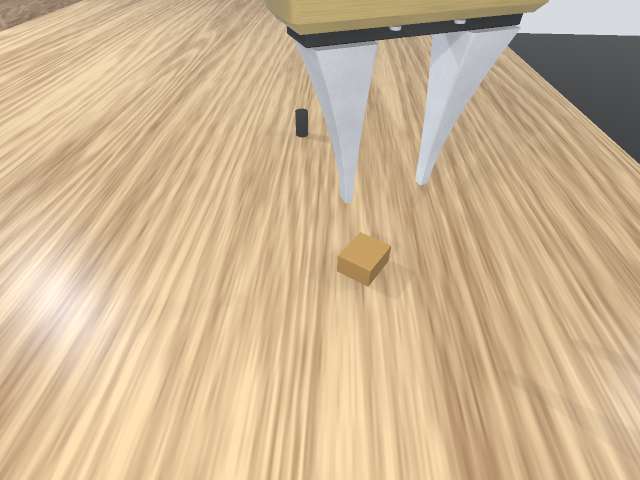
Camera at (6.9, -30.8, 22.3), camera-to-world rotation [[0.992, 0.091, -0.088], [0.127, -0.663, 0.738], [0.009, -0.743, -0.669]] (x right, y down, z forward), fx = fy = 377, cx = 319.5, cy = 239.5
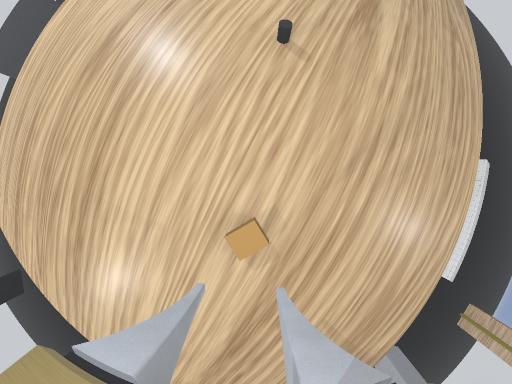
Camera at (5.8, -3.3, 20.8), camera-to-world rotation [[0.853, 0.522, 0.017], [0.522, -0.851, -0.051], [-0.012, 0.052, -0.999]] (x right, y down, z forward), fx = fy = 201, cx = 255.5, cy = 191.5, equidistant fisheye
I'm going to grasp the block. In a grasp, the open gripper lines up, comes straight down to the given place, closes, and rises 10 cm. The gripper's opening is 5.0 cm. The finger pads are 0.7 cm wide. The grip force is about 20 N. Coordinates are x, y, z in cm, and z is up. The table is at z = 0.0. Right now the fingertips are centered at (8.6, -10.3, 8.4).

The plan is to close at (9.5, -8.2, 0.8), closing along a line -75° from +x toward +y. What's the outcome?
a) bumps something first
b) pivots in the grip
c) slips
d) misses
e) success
c
